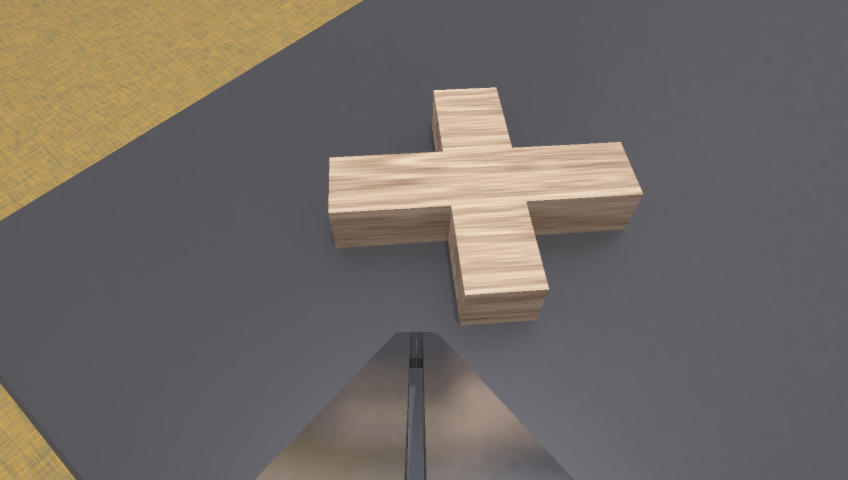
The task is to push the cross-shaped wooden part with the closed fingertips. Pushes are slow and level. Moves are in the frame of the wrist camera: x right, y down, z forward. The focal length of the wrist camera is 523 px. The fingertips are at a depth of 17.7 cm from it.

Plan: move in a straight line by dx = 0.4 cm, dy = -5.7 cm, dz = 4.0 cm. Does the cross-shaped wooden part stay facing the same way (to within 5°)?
No

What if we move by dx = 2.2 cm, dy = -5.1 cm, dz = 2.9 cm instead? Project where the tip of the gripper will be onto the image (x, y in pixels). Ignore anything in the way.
[474, 193]
